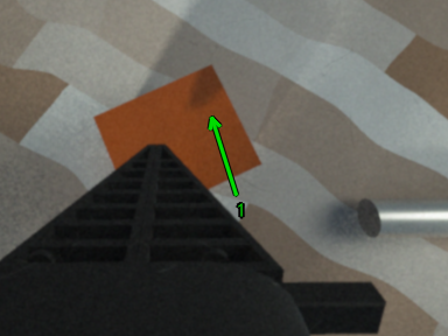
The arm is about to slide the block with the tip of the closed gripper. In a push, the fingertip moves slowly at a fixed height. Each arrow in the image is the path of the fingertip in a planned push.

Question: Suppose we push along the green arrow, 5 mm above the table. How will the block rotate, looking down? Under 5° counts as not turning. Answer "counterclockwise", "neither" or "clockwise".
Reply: counterclockwise
